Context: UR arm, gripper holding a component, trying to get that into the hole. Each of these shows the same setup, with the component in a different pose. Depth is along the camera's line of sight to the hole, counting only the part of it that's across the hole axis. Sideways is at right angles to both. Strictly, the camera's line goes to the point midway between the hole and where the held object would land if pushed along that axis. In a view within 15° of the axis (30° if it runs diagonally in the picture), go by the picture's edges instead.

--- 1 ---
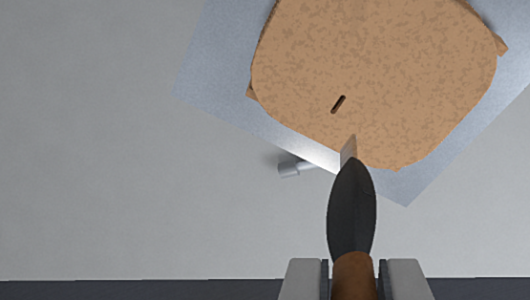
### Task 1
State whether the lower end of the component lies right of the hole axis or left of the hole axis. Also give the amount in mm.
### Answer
right, 2.6 mm

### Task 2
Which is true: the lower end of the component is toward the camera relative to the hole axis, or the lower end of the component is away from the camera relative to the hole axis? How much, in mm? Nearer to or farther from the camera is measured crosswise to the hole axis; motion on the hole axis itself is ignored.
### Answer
toward, 1.1 mm

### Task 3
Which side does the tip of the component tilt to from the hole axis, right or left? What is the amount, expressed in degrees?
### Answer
0.0°
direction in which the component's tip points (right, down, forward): [0.01, -0.69, 0.72]

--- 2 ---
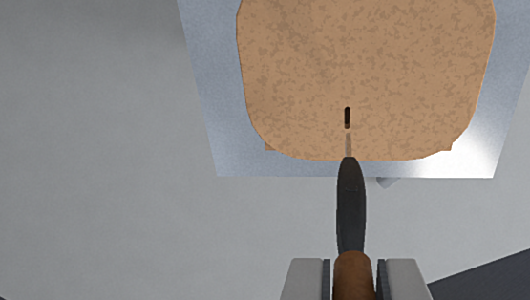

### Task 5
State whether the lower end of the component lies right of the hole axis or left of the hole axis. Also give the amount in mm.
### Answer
left, 0.1 mm

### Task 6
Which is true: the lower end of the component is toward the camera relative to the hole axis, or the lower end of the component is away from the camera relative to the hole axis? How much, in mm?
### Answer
0.0 mm

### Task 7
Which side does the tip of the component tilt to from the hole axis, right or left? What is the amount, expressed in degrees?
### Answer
0.0°
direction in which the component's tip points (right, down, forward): [0.01, -0.69, 0.72]

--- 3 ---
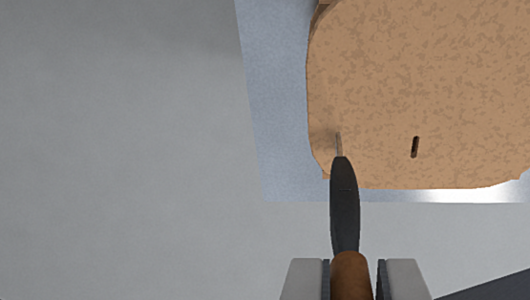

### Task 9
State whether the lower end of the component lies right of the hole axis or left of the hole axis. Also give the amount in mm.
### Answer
left, 20.5 mm

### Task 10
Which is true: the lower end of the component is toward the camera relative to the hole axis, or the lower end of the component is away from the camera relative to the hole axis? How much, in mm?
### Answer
toward, 5.5 mm

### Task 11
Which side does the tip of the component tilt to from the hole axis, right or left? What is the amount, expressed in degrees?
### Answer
left, 2.6°
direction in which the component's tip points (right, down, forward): [-0.04, -0.69, 0.72]

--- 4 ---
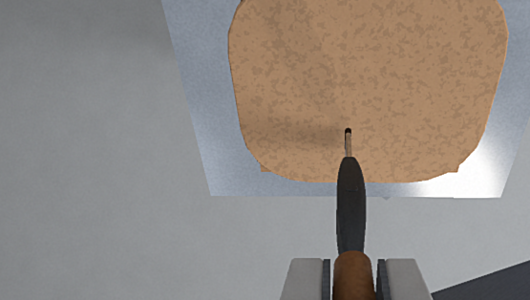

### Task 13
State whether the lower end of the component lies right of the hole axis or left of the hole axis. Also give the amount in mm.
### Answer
0.0 mm

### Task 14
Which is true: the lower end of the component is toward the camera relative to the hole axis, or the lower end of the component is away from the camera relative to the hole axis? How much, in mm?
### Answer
0.0 mm

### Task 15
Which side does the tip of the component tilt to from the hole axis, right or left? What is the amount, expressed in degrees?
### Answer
0.0°
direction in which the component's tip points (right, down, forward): [0.01, -0.69, 0.72]

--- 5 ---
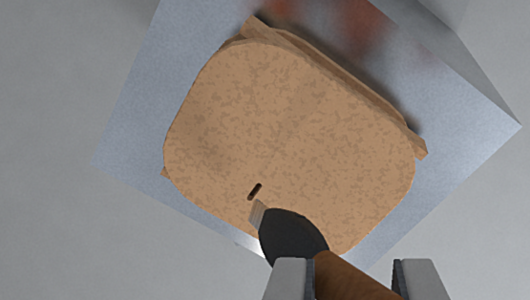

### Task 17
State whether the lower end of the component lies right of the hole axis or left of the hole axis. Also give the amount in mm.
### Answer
right, 1.5 mm

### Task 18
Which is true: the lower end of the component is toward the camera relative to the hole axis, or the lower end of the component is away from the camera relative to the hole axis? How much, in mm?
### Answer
away, 0.3 mm

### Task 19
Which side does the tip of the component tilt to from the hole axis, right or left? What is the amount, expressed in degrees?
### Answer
left, 23.1°
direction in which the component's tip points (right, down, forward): [-0.47, -0.29, 0.83]

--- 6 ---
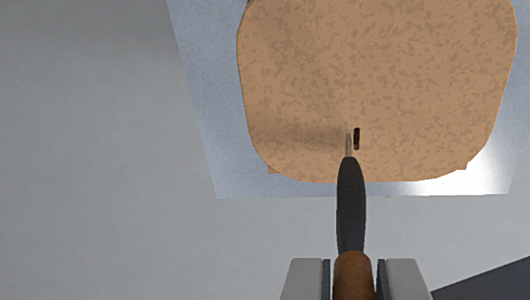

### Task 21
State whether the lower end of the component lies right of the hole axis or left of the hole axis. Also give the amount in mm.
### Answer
left, 2.4 mm

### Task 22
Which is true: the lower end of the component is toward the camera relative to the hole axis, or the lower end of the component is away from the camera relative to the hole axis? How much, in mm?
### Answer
away, 0.2 mm

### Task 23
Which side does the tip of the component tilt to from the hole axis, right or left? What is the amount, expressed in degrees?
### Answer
right, 1.3°
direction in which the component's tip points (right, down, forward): [0.01, -0.69, 0.72]

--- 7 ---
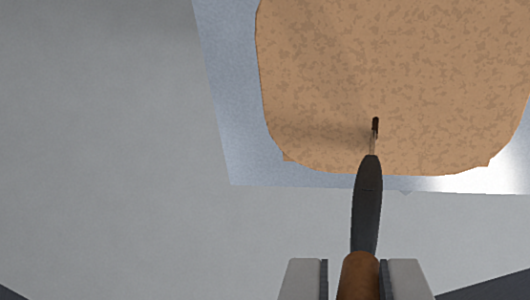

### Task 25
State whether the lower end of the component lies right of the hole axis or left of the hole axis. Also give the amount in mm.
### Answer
left, 0.6 mm

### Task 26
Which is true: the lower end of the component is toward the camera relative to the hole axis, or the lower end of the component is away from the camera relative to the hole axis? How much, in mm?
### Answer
away, 3.4 mm

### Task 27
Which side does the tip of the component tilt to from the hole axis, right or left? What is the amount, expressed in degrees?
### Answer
right, 4.3°
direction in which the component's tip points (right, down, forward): [0.12, -0.70, 0.70]

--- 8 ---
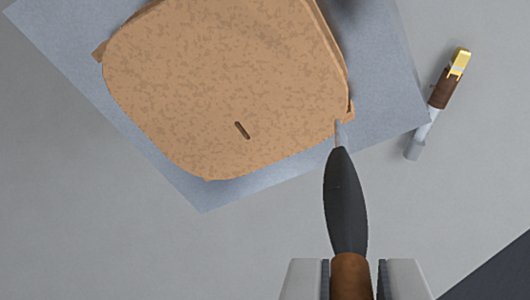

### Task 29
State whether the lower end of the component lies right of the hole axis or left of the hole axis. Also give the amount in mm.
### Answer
right, 27.8 mm

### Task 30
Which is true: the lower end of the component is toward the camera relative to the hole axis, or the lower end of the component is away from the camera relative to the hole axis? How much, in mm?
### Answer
toward, 20.1 mm

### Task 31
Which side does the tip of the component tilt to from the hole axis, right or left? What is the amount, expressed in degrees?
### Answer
left, 3.1°
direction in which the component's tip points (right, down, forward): [-0.03, -0.76, 0.65]
